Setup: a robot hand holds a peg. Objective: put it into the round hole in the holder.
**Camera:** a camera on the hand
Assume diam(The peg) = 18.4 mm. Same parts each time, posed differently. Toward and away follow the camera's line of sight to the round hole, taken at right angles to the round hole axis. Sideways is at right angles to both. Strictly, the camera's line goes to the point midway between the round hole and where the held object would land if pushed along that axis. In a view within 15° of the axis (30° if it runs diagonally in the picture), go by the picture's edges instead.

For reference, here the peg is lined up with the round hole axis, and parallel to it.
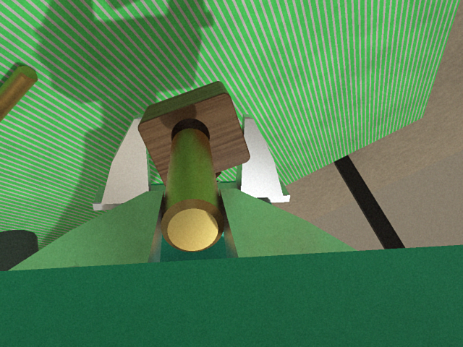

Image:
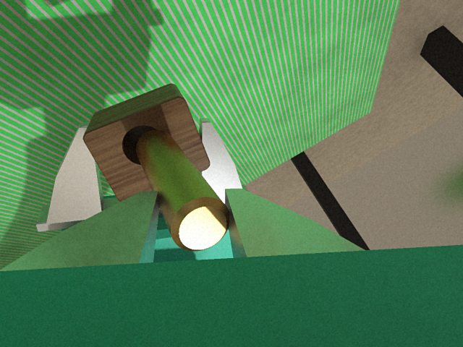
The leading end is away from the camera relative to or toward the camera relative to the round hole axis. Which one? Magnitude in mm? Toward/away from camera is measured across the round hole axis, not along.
Away, 0.3 mm
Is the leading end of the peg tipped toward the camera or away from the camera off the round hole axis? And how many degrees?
Toward, 0.2°
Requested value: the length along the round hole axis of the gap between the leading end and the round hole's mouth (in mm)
2.7 mm

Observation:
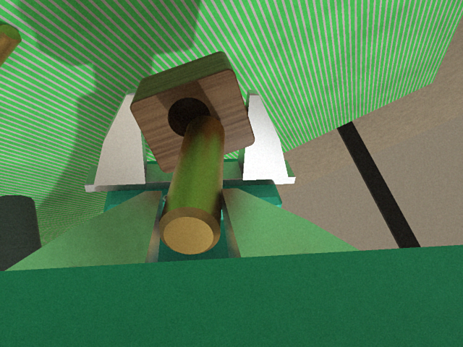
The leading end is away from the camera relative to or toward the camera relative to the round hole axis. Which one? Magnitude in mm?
Away, 7.1 mm
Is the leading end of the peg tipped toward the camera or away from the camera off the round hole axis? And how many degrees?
Away, 0.3°
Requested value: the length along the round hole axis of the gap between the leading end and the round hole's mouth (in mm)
1.0 mm

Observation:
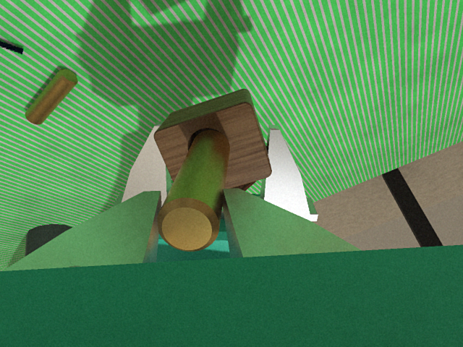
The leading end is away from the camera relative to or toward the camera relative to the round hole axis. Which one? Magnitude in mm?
Toward, 0.9 mm
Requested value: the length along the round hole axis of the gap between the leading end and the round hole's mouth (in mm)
0.3 mm

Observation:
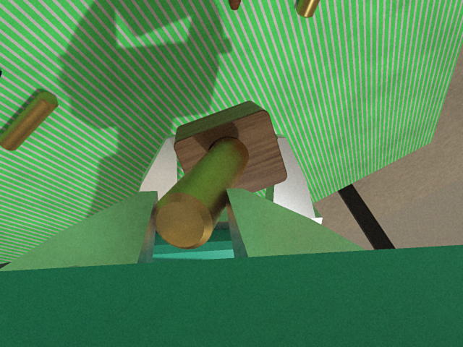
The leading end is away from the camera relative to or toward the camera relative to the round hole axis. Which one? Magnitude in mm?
Toward, 1.1 mm
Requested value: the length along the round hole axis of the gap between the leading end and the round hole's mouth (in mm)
4.9 mm
